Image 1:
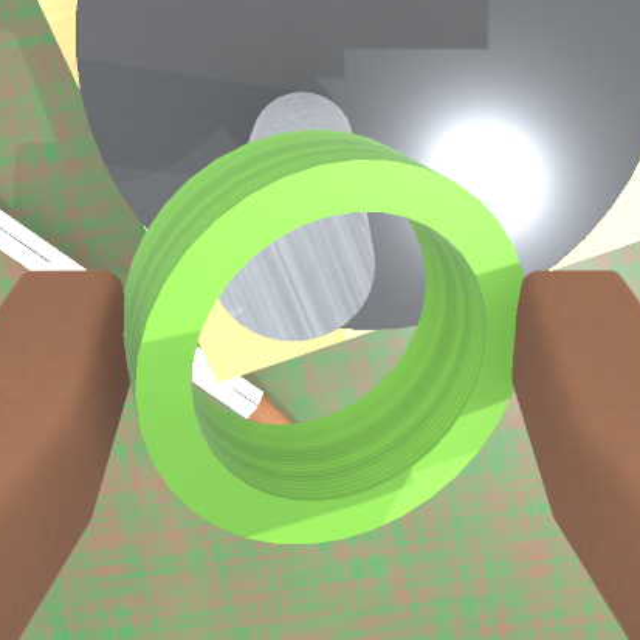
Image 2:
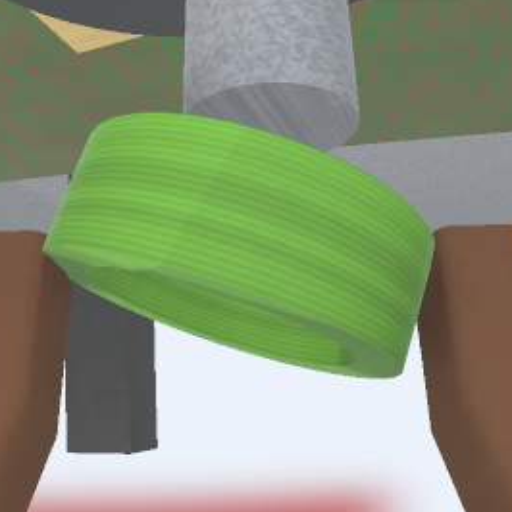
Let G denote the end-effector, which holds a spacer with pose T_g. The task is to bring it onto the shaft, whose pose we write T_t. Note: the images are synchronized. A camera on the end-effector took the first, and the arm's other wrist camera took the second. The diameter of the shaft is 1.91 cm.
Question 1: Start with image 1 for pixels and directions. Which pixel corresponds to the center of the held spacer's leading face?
[304, 303]
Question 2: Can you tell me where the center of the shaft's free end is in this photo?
[292, 267]
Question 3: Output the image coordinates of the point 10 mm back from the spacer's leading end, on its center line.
[338, 347]
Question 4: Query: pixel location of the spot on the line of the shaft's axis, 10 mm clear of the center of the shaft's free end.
[288, 306]
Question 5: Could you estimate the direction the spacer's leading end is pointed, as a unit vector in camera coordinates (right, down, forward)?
[-0.33, -0.24, 0.91]
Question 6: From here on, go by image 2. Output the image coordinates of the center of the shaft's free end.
[271, 126]
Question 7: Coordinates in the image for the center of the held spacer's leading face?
[258, 204]
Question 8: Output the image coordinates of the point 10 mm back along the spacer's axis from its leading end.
[227, 295]
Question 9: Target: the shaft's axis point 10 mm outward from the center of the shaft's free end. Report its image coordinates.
[274, 213]
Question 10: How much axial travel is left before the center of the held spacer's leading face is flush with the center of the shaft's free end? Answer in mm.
9.0 mm
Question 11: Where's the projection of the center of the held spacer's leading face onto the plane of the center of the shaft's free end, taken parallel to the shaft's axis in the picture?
[256, 126]
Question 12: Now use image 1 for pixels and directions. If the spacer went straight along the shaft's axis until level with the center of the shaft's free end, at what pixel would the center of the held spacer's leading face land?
[306, 268]
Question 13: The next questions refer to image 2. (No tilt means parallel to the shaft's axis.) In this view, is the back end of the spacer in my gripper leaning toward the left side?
Yes
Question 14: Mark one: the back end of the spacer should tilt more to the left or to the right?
right
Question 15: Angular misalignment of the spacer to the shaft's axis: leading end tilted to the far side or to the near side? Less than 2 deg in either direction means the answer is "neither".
neither
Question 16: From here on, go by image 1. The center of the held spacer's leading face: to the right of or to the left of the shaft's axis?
Right
